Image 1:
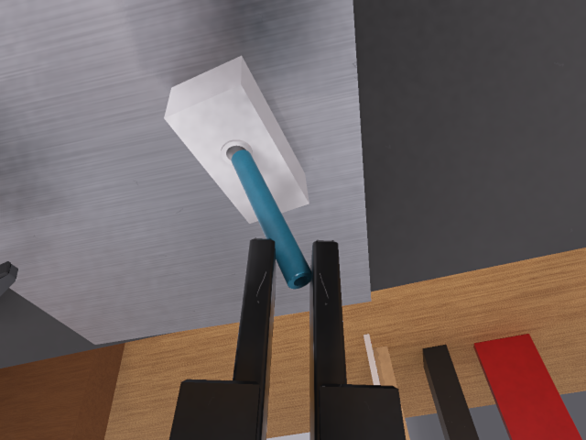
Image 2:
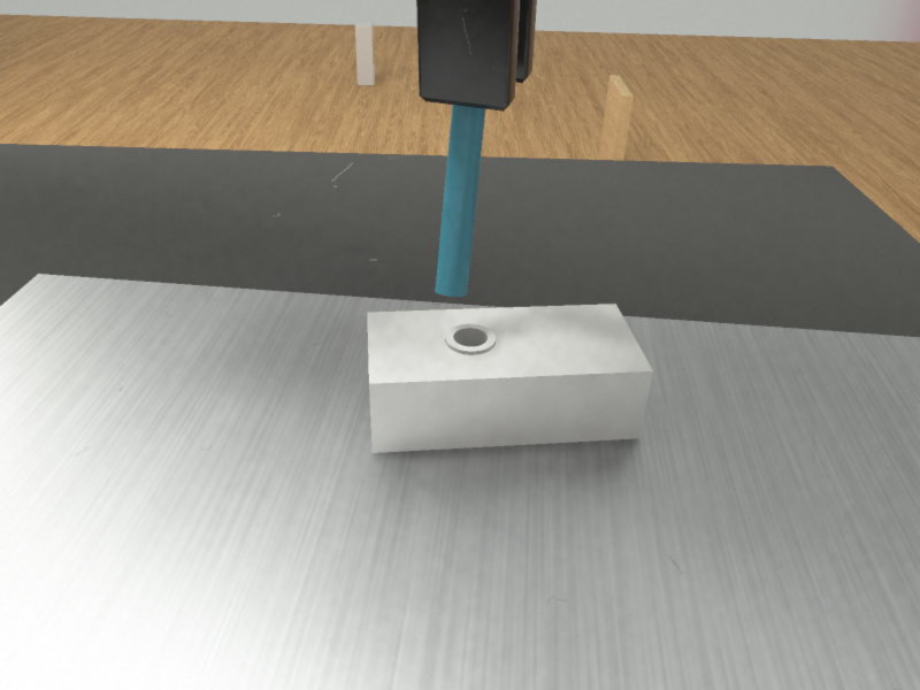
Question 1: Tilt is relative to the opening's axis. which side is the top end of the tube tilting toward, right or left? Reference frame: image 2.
right
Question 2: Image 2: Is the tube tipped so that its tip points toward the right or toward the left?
Its tip points toward the left.
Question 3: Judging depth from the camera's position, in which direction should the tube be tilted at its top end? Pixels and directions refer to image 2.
Toward the camera's position
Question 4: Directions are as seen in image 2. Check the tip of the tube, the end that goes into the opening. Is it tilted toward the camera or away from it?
Toward the camera
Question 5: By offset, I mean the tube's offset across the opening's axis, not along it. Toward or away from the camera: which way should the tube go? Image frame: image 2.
Toward the camera
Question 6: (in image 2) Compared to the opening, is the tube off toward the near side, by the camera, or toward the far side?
Toward the far side, 4.6 mm.
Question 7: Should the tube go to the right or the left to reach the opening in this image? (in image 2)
The right
